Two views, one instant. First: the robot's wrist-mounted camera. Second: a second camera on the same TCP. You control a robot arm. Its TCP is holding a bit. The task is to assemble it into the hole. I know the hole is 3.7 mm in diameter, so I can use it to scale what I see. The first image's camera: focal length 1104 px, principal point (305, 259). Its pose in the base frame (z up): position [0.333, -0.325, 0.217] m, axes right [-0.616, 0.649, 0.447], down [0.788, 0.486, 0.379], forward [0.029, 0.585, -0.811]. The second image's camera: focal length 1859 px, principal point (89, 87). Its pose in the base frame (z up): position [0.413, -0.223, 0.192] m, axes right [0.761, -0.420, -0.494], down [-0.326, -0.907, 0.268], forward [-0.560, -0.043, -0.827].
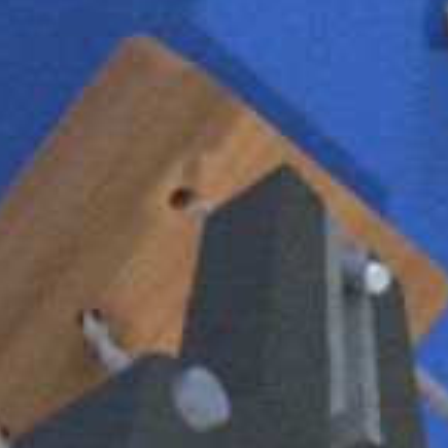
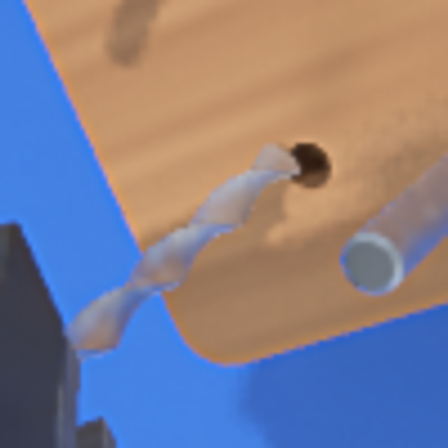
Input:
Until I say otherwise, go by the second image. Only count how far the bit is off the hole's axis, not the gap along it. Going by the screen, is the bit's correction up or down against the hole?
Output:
The correction is down on the screen.

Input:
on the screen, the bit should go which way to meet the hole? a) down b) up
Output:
a

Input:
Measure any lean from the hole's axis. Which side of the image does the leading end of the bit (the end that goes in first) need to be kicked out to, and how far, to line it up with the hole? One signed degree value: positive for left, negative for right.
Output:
5°

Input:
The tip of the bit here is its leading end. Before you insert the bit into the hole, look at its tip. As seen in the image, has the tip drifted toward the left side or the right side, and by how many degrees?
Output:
The right side, 5 degrees

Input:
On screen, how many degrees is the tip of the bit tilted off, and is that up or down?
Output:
11°, up

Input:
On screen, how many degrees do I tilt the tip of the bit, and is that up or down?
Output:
11°, down
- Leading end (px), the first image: (195, 209)
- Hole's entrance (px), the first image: (181, 200)
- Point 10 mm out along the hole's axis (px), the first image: (205, 222)
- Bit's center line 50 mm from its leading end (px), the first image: (359, 272)
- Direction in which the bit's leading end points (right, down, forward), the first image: [-0.46, -0.18, 0.87]
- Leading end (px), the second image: (282, 158)
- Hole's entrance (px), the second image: (307, 166)
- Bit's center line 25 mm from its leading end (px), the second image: (100, 327)
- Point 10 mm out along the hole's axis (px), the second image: (253, 207)
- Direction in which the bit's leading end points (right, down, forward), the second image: [0.56, -0.42, 0.71]
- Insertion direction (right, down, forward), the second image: [0.49, -0.27, 0.83]
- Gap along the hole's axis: 0.0025 m
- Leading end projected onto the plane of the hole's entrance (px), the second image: (295, 149)
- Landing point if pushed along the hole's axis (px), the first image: (189, 203)

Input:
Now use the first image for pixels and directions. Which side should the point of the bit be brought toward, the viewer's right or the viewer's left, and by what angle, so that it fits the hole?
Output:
The viewer's right, 2°
